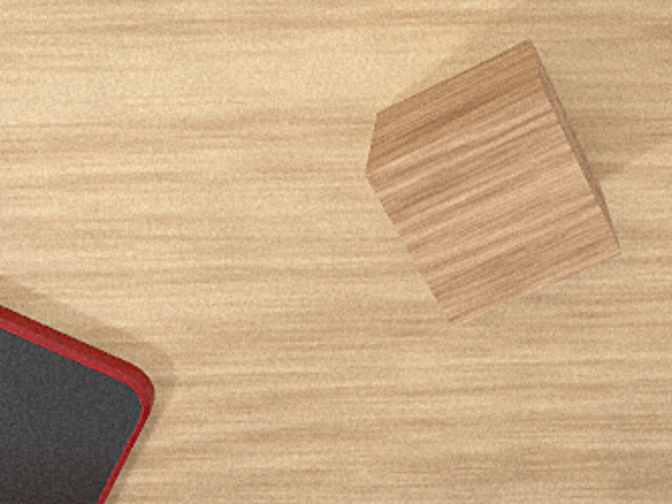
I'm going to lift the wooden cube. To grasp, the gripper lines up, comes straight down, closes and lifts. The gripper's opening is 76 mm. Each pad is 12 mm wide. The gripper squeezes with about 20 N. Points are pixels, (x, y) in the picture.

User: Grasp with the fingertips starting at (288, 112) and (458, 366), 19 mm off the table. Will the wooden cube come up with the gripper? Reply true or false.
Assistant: false
